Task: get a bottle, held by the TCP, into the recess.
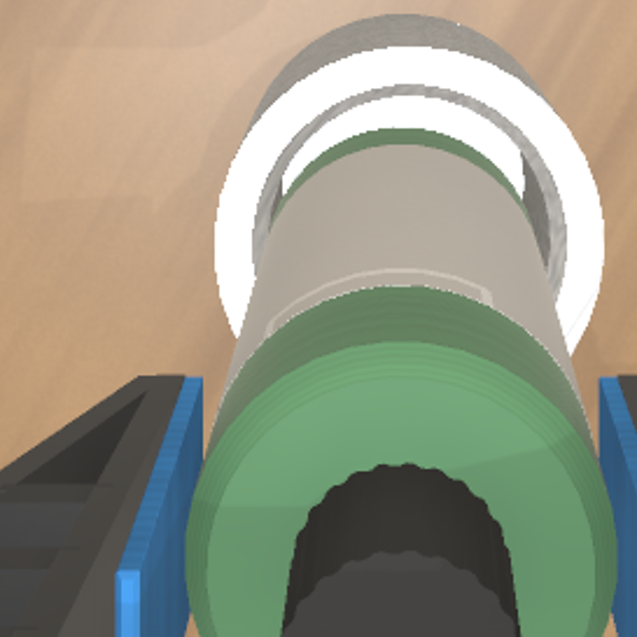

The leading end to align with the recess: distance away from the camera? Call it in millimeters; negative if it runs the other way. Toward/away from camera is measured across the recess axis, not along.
1
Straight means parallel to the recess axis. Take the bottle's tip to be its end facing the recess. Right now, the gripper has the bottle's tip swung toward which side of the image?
Right
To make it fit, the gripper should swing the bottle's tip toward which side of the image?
Left
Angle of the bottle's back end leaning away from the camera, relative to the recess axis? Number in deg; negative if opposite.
3
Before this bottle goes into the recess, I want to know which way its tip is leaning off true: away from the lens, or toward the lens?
Toward the lens
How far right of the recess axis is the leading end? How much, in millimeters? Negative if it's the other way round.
-1
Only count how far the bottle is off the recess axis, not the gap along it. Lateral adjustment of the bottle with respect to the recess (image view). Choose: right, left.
Right
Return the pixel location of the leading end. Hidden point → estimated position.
(401,256)
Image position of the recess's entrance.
(410,243)
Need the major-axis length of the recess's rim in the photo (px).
290 px
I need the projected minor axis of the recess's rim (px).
283 px
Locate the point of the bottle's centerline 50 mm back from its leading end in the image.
(401,450)
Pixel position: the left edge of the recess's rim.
(267,258)
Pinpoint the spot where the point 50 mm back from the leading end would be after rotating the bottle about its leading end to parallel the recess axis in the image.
(414,417)
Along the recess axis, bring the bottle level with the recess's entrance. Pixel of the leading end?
(400,239)
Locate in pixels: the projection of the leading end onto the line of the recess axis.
(411,260)
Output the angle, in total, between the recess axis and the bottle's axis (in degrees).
4°
